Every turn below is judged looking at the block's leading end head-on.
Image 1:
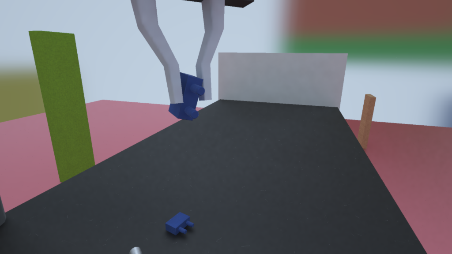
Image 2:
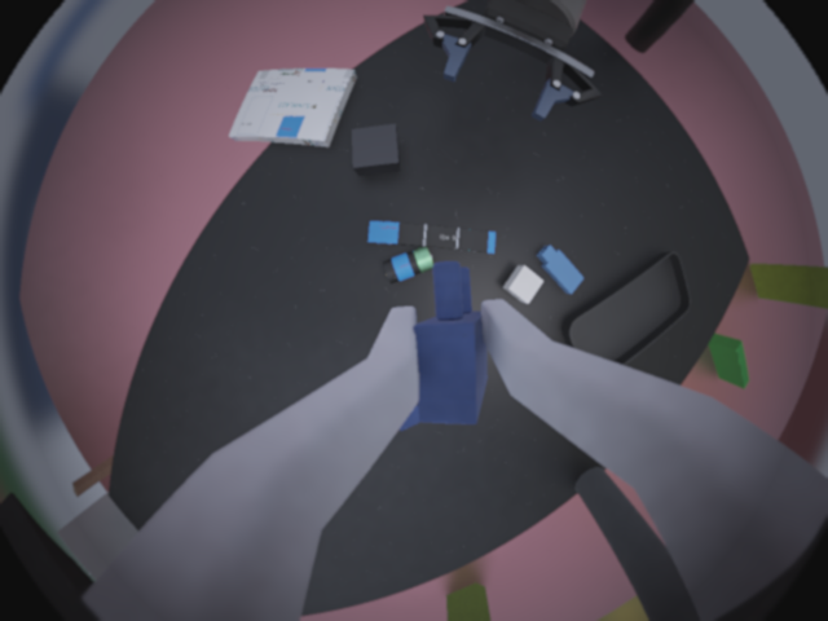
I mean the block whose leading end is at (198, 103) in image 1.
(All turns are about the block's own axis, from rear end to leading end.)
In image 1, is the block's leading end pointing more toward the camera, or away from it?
toward
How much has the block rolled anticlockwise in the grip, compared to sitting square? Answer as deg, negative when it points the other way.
-16
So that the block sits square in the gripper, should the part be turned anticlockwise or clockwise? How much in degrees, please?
16° anticlockwise
